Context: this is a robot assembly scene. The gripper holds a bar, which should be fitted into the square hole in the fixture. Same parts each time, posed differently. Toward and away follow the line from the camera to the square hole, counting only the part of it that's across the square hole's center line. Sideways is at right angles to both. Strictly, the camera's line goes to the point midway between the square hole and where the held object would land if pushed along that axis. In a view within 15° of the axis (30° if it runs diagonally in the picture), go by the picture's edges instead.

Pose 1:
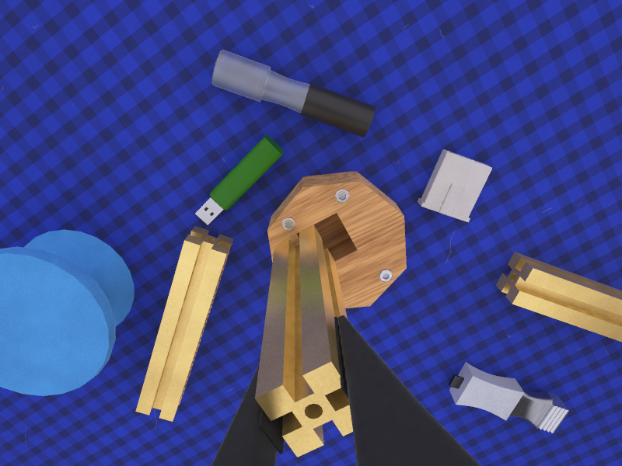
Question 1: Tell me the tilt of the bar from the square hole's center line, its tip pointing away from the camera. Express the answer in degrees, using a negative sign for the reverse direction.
1.2
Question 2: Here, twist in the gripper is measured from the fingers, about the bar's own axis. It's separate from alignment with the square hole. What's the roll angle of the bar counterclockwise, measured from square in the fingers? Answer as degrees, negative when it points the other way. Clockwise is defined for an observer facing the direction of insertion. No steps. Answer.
-1.0
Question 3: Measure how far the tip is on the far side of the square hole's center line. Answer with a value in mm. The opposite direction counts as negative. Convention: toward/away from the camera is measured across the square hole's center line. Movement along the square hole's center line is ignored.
4.7
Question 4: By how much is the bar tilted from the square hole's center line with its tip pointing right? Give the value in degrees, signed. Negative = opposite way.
-1.9
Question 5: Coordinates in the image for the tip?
(305, 253)

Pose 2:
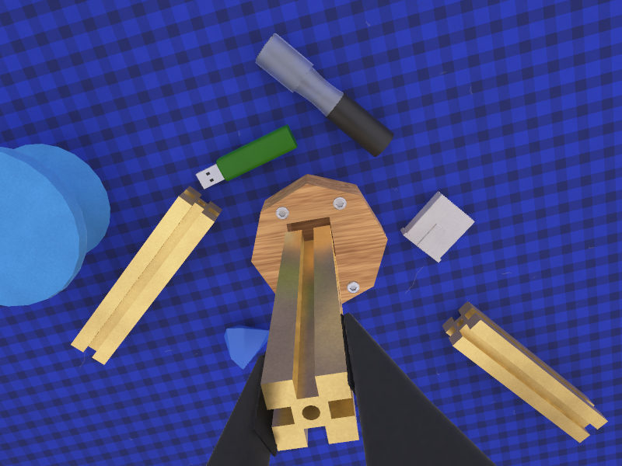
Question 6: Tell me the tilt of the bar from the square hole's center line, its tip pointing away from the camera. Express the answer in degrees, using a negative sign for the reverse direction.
0.0
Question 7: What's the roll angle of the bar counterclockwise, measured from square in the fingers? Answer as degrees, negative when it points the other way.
-19.8
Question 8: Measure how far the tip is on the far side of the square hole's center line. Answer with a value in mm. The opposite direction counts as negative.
0.2
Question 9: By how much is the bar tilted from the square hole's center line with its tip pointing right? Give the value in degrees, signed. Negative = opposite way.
0.1
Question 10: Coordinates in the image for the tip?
(311, 249)

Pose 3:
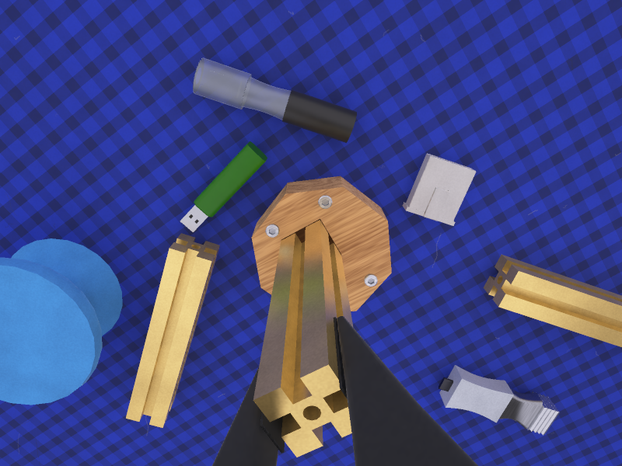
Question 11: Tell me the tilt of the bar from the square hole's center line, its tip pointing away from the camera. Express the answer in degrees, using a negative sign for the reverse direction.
-0.3
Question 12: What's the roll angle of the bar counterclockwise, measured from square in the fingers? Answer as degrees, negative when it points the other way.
0.0
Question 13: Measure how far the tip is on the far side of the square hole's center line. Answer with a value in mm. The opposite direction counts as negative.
0.0
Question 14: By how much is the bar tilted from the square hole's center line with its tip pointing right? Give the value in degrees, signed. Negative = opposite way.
0.0
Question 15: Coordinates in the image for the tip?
(311, 248)

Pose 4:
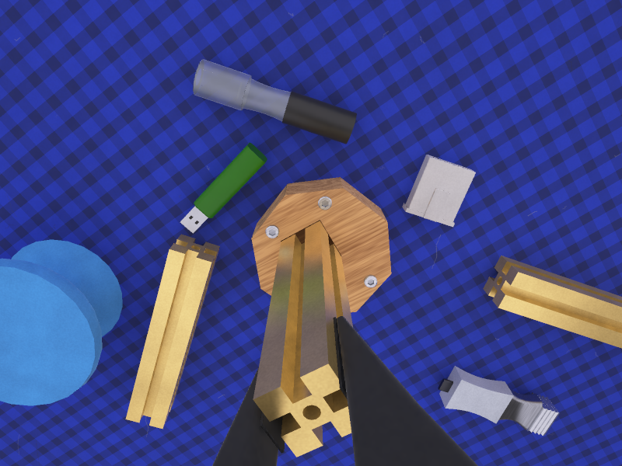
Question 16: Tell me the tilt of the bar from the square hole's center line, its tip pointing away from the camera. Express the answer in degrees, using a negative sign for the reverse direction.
0.0
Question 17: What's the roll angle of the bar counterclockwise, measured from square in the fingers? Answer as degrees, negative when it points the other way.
0.0
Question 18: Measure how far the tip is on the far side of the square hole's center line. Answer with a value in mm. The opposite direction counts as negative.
0.0
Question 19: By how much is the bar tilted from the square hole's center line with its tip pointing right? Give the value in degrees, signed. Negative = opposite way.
0.0
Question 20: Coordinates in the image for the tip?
(311, 249)

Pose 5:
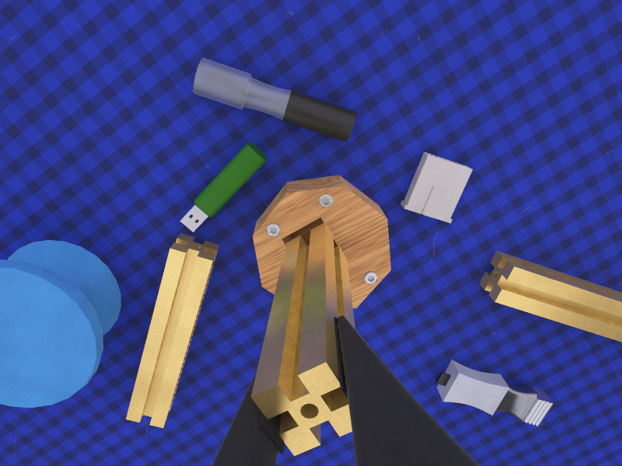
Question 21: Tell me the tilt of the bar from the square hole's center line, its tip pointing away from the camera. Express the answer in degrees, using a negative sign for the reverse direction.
1.2
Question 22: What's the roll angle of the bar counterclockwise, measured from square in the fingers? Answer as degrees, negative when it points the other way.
0.0
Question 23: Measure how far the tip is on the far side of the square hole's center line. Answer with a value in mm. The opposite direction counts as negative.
1.3
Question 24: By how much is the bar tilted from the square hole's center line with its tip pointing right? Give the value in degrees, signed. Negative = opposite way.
3.3
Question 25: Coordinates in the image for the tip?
(316, 250)

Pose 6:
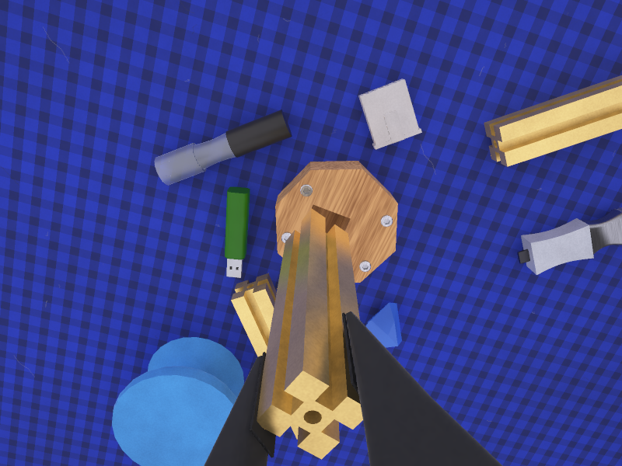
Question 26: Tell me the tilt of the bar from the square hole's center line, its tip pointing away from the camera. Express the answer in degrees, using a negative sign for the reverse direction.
-3.8
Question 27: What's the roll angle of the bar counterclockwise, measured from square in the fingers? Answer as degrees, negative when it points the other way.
24.4
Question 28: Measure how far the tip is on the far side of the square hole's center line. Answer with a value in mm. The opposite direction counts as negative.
-6.2
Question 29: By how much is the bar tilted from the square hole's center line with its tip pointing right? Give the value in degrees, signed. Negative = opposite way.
1.8
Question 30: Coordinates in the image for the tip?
(316, 237)

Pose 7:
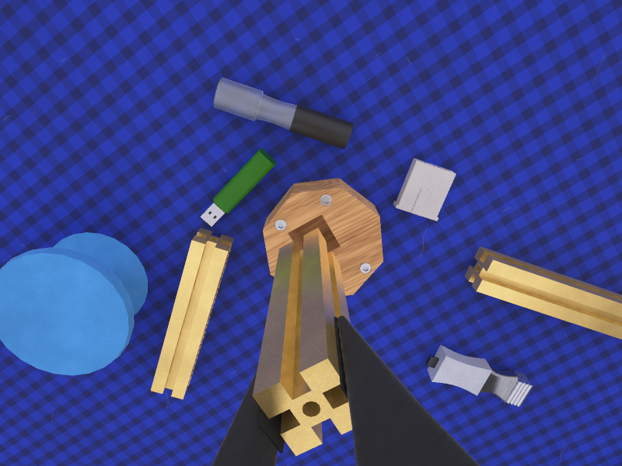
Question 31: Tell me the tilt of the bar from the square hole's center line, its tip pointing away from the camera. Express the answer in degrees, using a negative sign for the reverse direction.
2.5
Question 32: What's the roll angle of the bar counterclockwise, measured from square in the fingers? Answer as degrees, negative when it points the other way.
0.0
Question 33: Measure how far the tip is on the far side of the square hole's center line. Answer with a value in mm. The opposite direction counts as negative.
-4.2
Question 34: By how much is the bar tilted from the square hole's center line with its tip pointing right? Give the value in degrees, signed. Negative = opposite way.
-0.4
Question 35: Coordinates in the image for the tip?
(309, 256)

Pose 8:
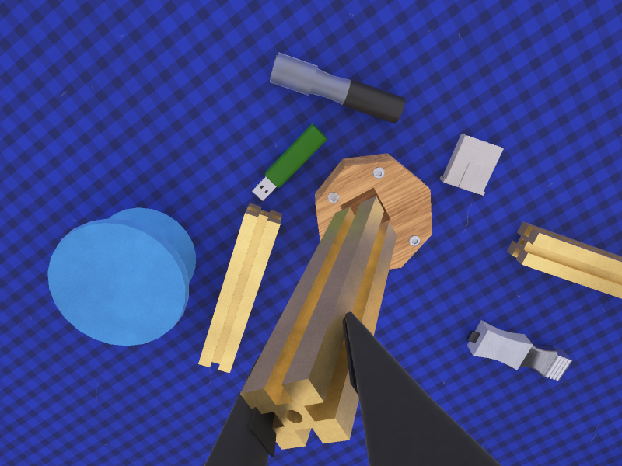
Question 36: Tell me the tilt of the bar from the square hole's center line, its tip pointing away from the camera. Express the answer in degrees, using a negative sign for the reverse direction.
-2.5
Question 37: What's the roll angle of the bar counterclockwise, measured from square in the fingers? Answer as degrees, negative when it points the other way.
-0.7
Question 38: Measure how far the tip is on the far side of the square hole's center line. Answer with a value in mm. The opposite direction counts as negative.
-10.4
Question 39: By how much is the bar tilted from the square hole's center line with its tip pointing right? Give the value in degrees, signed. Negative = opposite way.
17.9
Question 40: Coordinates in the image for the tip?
(365, 224)
